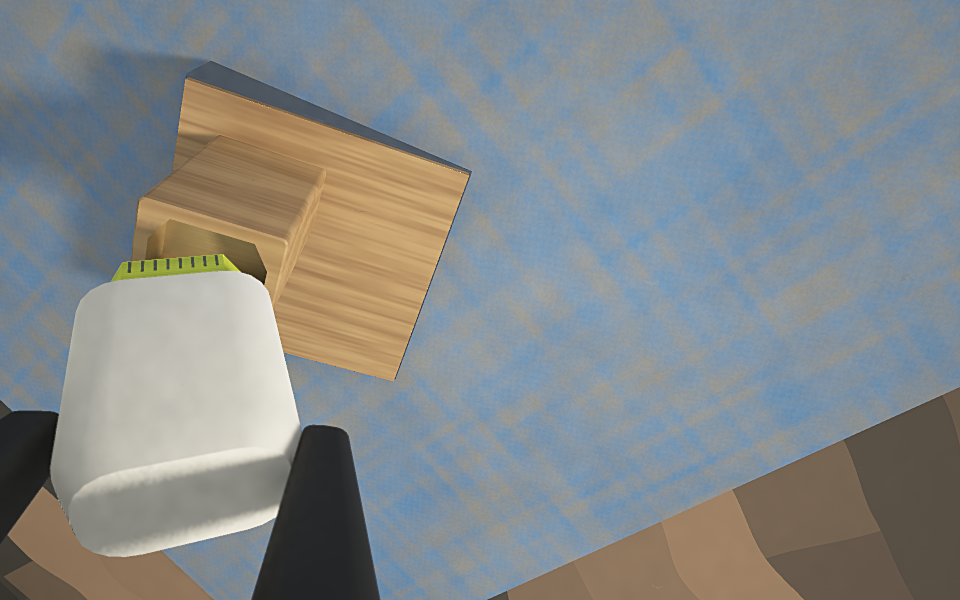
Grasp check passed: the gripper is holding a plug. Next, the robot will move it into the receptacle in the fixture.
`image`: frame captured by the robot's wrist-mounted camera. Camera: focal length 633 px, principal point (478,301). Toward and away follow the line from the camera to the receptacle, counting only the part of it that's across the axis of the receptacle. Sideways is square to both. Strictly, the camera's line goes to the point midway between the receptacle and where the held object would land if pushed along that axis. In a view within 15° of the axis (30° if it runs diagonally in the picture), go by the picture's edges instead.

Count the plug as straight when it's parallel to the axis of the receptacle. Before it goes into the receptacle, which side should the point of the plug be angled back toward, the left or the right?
It should be angled back toward the right.

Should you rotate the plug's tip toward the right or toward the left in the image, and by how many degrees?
Toward the right, 20°

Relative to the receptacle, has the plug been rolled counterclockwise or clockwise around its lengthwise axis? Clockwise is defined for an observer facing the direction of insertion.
counterclockwise

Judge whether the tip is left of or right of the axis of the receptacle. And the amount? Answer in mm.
left, 1.1 mm

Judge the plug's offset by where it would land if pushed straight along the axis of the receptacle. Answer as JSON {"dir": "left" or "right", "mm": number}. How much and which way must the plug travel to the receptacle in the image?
{"dir": "right", "mm": 1.1}
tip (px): (179,288)
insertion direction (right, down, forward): [-0.05, -0.48, 0.87]
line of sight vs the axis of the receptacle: 32 degrees
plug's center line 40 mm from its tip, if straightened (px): (64,433)
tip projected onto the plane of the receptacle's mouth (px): (202,258)
